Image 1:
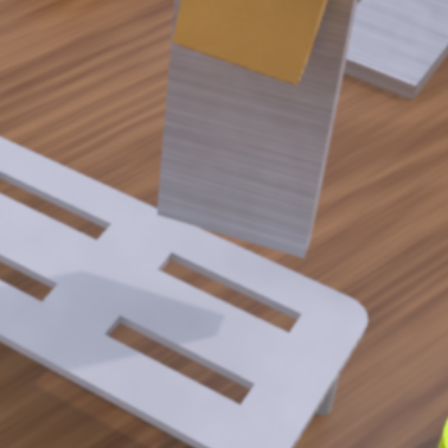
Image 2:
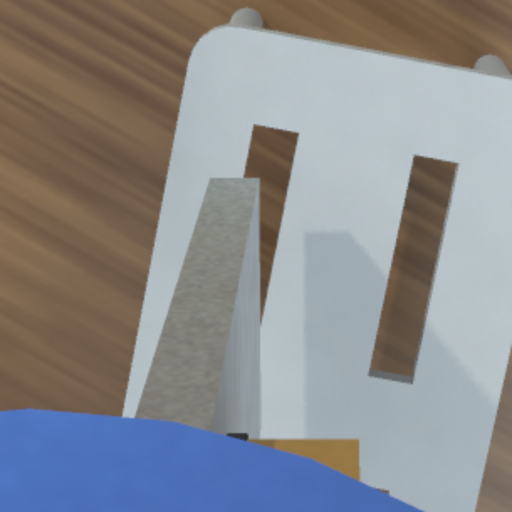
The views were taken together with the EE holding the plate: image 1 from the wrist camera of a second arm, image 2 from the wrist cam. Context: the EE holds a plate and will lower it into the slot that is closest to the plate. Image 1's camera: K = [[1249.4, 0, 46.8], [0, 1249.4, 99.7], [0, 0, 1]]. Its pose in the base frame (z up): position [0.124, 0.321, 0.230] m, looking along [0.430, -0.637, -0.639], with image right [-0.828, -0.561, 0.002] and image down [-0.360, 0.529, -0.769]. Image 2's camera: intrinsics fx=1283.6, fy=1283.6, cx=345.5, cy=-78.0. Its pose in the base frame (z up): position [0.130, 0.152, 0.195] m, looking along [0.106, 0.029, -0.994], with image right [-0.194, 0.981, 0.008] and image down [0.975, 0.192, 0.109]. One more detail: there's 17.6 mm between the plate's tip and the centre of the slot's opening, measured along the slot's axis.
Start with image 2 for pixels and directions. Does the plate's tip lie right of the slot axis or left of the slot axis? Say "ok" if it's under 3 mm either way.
ok
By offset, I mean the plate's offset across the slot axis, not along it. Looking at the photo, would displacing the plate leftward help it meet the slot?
No
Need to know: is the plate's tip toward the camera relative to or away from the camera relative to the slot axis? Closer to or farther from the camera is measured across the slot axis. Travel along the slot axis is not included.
away
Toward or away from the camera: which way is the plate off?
Away from the camera
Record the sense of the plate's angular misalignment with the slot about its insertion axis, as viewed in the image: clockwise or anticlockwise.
anticlockwise
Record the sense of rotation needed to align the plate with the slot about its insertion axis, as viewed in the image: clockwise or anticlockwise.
clockwise
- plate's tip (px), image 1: (233, 227)
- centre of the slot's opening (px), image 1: (228, 291)
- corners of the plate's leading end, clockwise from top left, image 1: (165, 197), (310, 239), (303, 258), (156, 215)
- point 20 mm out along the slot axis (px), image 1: (237, 224)
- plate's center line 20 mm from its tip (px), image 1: (243, 154)
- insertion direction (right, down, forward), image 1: [0.00, 0.77, 0.64]
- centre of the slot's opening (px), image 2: (254, 240)
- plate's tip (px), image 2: (236, 302)
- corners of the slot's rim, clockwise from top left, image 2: (253, 124), (299, 132), (255, 355), (210, 347)
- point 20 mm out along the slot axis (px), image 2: (243, 301)
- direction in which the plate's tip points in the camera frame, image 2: [-0.01, -0.11, 0.99]
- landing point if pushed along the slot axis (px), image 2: (246, 248)
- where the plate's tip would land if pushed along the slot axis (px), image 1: (224, 286)
